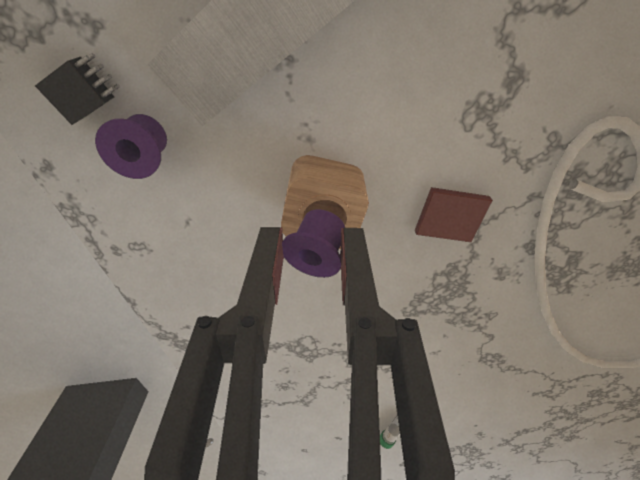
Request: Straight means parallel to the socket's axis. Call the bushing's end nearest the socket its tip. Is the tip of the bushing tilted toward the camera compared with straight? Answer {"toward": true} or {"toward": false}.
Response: {"toward": true}

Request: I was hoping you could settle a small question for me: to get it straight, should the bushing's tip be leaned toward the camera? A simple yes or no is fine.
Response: No

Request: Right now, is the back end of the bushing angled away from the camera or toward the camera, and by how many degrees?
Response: Away from the camera, 13.4 degrees

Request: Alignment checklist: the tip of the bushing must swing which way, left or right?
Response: left
